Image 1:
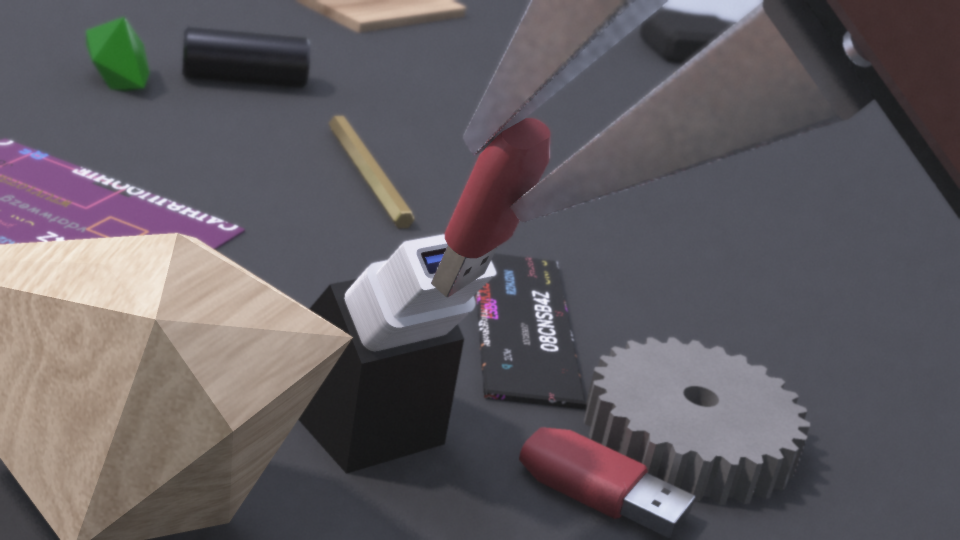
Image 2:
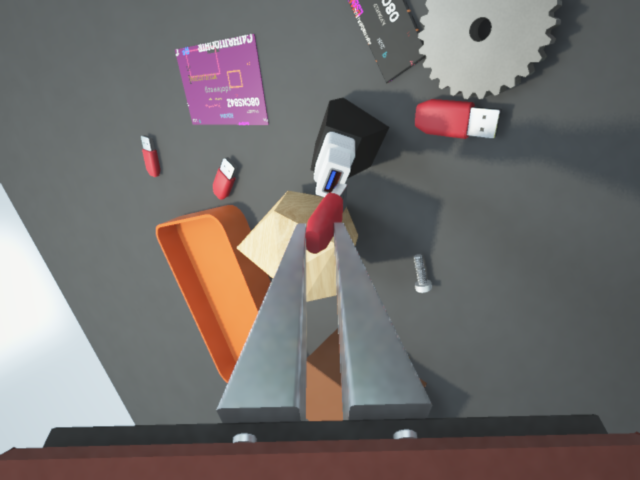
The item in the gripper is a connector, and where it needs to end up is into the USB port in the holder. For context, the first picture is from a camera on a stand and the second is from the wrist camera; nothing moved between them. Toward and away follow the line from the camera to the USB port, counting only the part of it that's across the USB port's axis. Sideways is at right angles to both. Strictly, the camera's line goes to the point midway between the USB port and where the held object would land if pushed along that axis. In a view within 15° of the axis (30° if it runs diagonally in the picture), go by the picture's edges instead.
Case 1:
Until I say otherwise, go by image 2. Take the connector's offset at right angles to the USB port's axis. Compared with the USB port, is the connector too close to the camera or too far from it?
Too far
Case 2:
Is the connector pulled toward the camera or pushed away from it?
pushed
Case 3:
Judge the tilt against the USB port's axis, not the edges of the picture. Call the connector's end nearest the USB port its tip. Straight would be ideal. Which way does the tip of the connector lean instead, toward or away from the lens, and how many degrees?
Away from the lens, 4°
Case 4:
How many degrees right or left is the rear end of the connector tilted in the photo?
16° left.
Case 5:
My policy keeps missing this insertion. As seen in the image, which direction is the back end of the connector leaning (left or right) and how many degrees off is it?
Left, 16 degrees
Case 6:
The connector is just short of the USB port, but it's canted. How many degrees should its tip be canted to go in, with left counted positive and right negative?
+16°
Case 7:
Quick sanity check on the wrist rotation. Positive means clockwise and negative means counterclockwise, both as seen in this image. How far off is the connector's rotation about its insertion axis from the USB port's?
-18°
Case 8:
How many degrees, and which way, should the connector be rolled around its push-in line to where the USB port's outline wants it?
18° clockwise.
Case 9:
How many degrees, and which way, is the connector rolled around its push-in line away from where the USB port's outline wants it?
18° counterclockwise.
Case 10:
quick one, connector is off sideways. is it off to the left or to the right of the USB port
to the right
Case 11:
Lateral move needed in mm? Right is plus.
-4.8 mm
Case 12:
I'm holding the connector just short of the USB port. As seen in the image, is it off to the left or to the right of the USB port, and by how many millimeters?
To the right, 4.8 mm
